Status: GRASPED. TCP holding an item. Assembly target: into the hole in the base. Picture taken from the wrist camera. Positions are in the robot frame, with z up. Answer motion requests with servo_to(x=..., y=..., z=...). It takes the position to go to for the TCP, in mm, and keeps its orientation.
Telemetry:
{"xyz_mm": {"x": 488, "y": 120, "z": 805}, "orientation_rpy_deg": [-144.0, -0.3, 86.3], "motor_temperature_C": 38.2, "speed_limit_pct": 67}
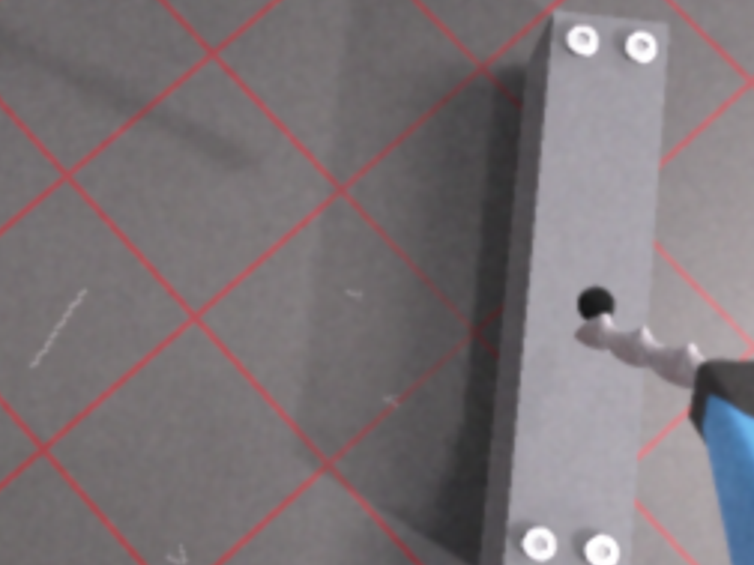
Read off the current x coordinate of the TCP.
488
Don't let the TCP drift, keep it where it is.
servo_to(x=488, y=120, z=805)
